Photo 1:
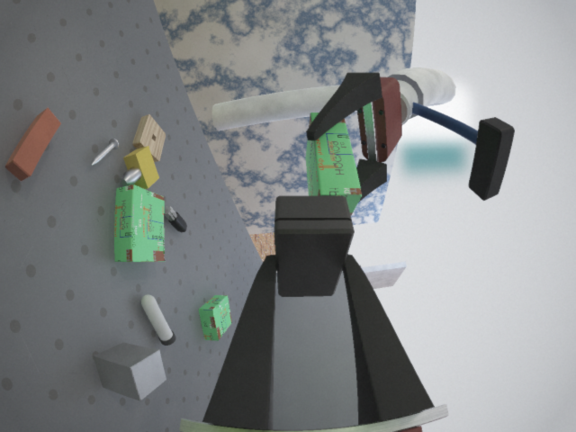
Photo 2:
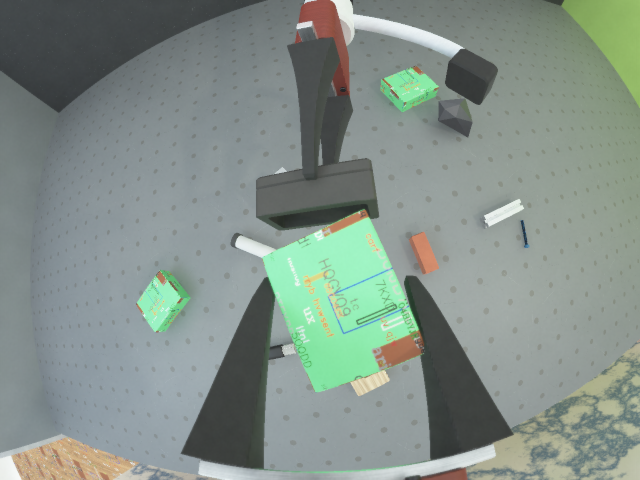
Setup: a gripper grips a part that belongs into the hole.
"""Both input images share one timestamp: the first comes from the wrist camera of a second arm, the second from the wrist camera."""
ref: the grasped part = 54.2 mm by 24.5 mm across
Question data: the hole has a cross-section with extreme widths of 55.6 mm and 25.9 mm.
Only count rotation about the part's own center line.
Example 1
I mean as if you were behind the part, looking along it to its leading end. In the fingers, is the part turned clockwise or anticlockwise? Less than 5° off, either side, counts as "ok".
anticlockwise

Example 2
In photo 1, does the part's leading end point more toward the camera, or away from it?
toward

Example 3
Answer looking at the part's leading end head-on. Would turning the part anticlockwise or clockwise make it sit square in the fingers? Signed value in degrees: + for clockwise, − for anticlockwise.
-16

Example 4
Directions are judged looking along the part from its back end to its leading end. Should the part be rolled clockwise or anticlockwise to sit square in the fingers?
clockwise

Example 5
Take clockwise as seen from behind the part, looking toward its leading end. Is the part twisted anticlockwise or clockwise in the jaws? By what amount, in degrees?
16° anticlockwise
